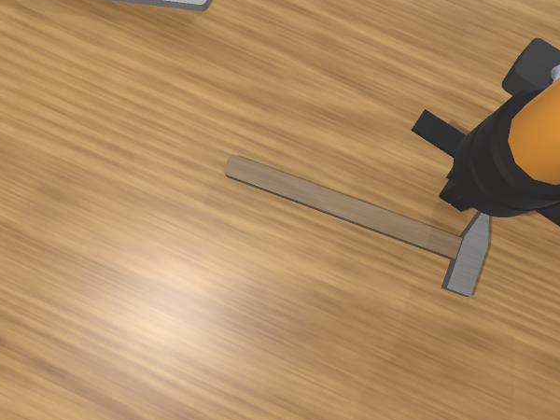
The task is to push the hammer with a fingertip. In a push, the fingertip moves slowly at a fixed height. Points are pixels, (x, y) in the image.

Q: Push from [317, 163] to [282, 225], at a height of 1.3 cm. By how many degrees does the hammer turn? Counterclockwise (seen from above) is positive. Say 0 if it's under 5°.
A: 21

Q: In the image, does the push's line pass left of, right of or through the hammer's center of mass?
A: Left of it

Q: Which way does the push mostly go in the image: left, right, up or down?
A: down
